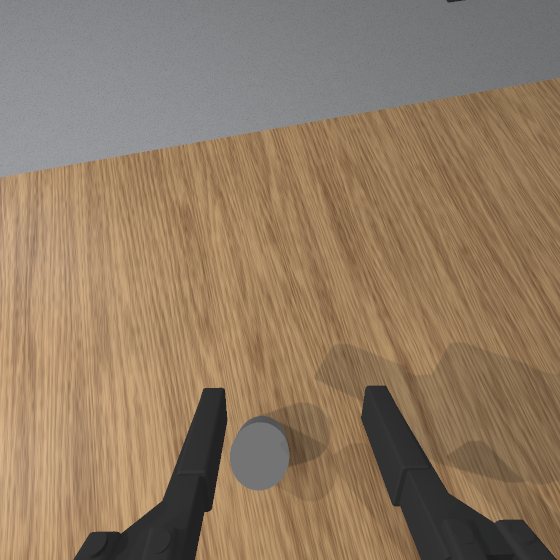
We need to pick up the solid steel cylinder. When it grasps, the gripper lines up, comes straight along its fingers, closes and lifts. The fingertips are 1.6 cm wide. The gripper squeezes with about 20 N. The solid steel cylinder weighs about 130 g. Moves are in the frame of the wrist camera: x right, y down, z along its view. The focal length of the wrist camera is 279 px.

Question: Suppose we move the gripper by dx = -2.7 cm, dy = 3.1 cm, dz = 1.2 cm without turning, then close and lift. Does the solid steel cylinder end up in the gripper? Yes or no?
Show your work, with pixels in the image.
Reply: Open fingertips: [174, 458] and [299, 456]
Their height above the table: 3.4 cm
Way in: clear.
Between the pads: nothing. They close 0.7 cm short of it.
Answer: No
